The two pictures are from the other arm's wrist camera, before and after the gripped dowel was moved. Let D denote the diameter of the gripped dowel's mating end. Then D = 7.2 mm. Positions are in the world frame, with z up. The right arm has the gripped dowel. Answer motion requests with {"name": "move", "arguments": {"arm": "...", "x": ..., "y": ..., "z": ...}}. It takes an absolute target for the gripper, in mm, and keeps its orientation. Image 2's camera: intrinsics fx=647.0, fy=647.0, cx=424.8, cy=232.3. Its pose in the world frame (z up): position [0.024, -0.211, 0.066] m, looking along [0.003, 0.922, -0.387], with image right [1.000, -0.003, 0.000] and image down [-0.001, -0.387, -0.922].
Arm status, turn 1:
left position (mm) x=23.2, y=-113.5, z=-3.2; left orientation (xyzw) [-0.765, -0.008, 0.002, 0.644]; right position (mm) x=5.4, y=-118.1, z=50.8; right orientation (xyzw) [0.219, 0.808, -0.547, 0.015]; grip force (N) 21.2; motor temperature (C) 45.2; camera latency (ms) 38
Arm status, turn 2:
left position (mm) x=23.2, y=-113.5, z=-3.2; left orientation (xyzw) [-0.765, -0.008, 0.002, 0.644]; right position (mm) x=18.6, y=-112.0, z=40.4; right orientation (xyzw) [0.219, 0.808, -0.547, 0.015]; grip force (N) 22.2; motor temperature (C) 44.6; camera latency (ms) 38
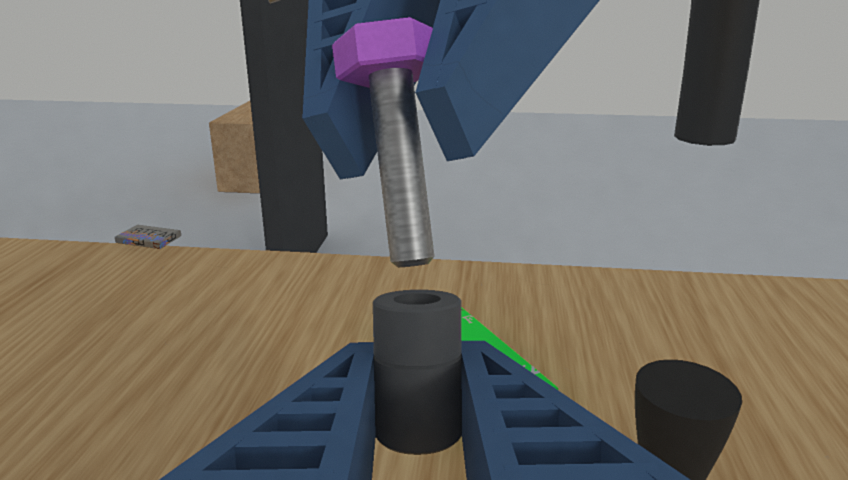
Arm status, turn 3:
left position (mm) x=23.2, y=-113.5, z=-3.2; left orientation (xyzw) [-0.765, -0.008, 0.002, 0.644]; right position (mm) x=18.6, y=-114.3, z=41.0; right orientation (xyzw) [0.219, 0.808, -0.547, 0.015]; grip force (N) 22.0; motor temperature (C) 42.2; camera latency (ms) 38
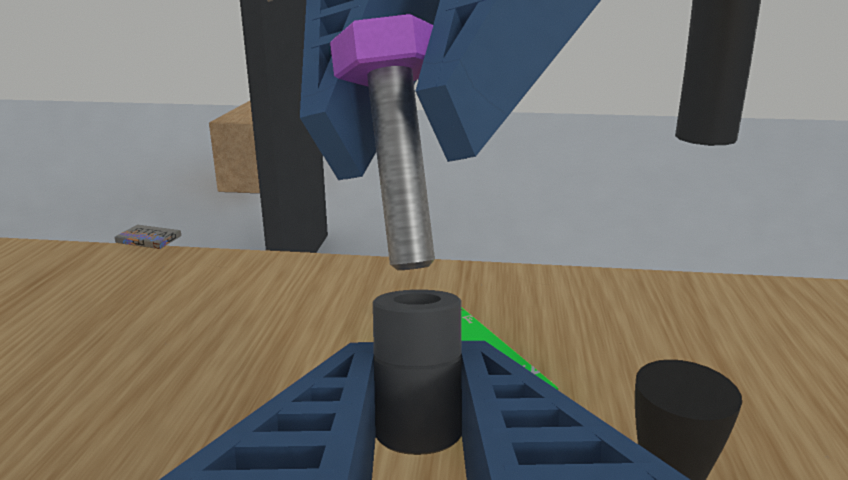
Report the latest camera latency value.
38 ms
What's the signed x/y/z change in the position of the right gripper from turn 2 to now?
x=0.0, y=-2.3, z=0.6
